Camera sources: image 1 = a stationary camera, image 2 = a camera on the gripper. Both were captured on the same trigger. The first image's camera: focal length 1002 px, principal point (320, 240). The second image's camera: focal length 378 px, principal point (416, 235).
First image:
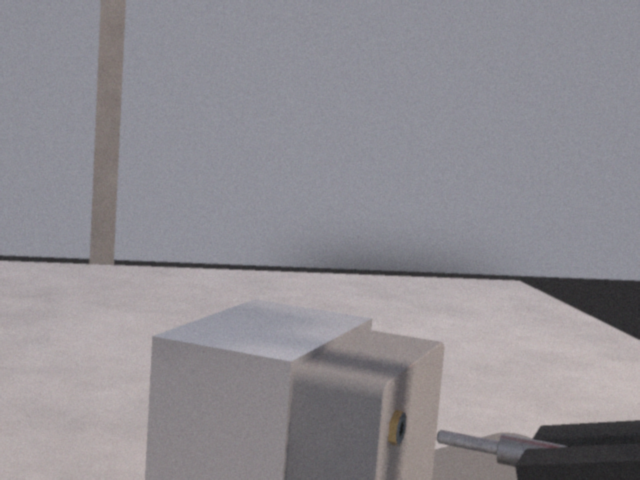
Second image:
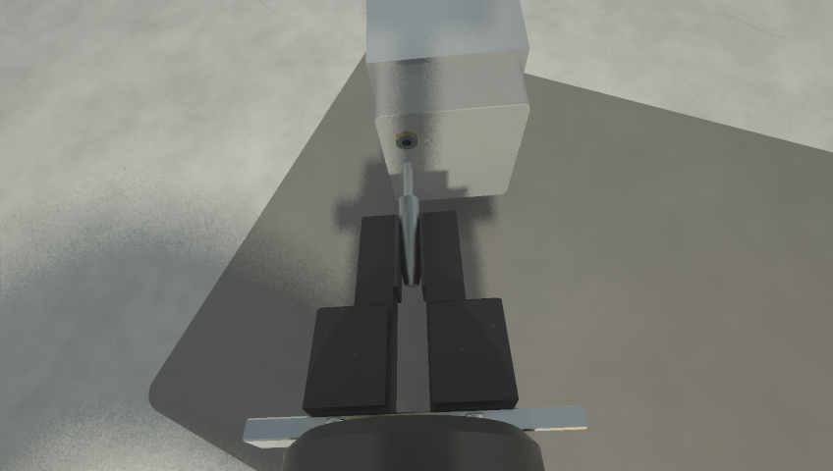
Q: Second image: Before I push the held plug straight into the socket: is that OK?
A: Yes. It's lined up and straight, so push it straight in.
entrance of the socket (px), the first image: (401, 428)
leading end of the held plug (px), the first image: (437, 436)
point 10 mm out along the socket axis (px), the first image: (434, 435)
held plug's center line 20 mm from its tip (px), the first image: (507, 450)
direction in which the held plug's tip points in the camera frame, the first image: [-0.92, -0.12, 0.36]
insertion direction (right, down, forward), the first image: [-0.92, -0.12, 0.36]
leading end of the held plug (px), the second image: (407, 163)
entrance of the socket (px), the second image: (406, 142)
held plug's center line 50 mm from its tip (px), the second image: (411, 274)
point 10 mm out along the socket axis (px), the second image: (407, 161)
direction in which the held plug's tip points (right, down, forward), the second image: [-0.04, -0.92, 0.39]
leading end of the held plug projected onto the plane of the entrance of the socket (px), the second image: (406, 142)
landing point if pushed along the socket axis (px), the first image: (401, 428)
